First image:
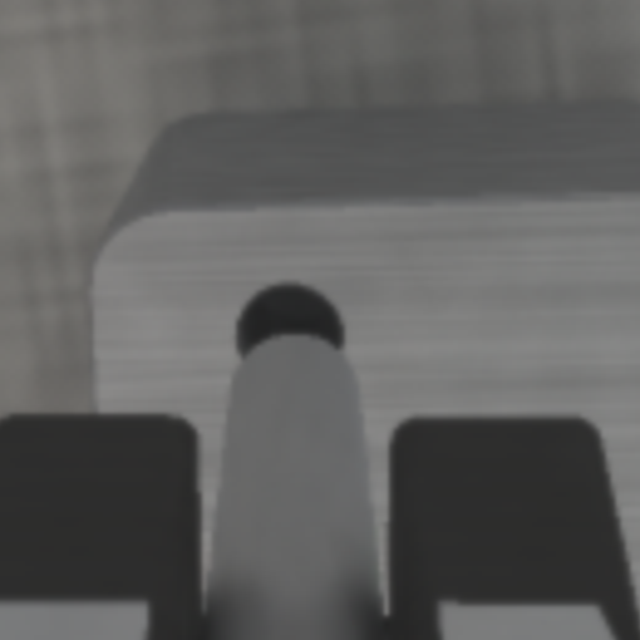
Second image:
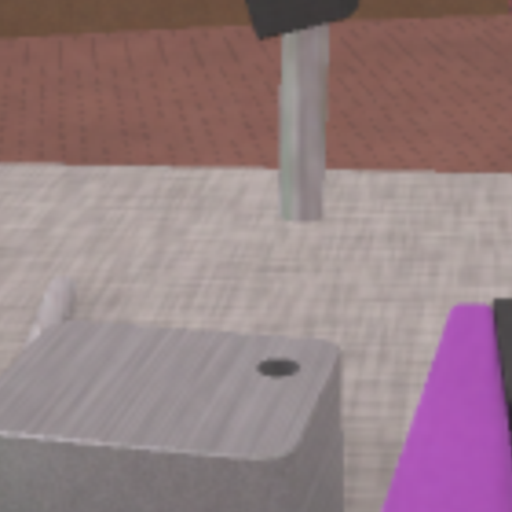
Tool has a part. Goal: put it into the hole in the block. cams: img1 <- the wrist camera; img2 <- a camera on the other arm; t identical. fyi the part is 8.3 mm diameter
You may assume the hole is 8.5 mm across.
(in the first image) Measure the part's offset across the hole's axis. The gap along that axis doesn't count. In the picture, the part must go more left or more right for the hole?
More left

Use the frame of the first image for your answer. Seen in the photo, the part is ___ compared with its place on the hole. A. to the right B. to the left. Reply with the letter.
A

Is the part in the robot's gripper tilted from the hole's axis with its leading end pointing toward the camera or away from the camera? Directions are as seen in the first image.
Away

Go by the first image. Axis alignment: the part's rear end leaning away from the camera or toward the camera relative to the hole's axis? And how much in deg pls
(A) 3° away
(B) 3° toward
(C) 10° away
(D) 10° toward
B

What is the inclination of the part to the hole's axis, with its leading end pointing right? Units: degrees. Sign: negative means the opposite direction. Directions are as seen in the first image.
-2

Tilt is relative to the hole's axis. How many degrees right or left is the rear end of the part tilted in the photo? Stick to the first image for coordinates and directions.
2° right.

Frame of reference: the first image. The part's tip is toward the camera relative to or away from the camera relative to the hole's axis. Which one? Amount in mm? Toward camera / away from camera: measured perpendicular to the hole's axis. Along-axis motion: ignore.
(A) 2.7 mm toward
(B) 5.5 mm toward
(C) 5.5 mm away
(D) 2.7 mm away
B

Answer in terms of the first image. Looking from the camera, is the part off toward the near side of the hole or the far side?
Near side
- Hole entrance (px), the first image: (289, 336)
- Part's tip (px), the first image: (294, 399)
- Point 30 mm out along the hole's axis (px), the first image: (270, 472)
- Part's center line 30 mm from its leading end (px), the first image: (294, 566)
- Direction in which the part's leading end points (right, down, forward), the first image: [0.00, -0.07, 1.00]
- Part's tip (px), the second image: (300, 214)
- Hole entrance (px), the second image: (278, 367)
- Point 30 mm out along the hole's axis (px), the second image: (274, 217)
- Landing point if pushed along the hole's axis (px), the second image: (303, 373)
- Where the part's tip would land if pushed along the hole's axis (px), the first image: (310, 269)
